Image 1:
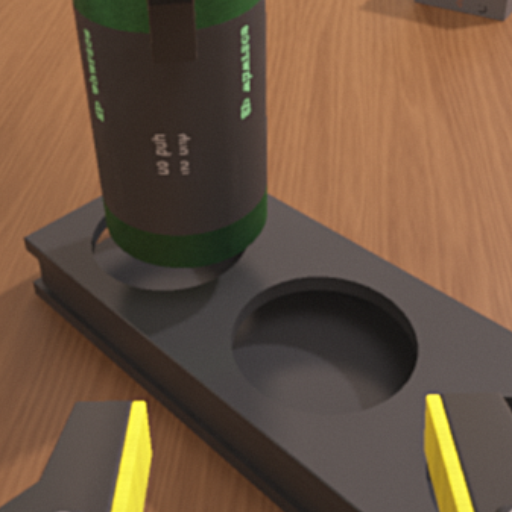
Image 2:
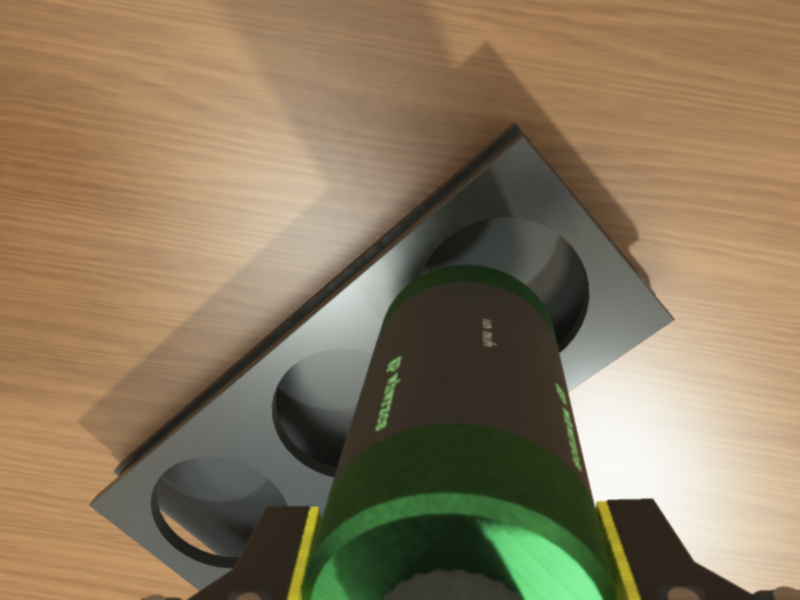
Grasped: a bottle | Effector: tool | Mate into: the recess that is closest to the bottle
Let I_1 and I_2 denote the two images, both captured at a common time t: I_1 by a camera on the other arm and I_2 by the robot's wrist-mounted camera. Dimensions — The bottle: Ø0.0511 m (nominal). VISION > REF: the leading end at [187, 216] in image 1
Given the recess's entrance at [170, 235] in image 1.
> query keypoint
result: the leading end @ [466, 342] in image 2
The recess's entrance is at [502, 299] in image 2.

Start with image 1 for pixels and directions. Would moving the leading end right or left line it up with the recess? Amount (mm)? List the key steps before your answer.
Leading end at [187, 216], recess at [170, 235]
Gap along the axis ≈ 16.9 mm
Pushed straight in, it lands at [190, 256]
Its miss has a component of 18.0 px right
Scale that way ≈ 3.0 px/mm
Offset = 18.0 / 3.0 = 6.0 mm
=> 6.0 mm left

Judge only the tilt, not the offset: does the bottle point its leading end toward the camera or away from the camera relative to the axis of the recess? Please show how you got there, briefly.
Leading end at [187, 216]
50 mm back along its center line: [176, 82]
If it were straight, that would be at [176, 78]
The difference has a component of 3.8 px toward the camera
At about 1.69 px/mm, that's 3.8 / 1.69 = 2.2 mm
Its rear end leans asin(2.2 / 50) = 3° that way, so its leading end points away from the camera
=> away

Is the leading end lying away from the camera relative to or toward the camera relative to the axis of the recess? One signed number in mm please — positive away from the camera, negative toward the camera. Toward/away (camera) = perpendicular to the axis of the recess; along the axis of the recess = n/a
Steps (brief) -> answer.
Image 1: leading end at [187, 216], recess at [170, 235]
Image 2: leading end at [466, 342], recess at [502, 299]
Let g be the gap along the axis, d the offset away from image 1's camera, and s the offset to the right in image 1
s ≈ 6.0 mm
In image 1 it looks 5.5 mm out along the axis: 0.78 g + 0.63 d - 0.01 s = 5.5
In image 2 it looks -12.7 mm across the axis (right is positive): 0.99 d - 0.16 s = -12.7
Solving: g = 16.7 mm, d = -11.9 mm
=> -11.9
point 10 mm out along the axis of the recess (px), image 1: [168, 212]
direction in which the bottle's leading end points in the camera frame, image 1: [0.04, 0.81, 0.58]
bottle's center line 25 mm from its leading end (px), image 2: [464, 386]
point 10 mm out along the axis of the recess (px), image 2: [504, 313]
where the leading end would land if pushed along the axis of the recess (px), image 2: [464, 318]

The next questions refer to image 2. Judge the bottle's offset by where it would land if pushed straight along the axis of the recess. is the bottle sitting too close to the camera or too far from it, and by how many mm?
too far from the camera, 5.0 mm

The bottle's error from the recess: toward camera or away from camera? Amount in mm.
Away from camera, 5.0 mm.
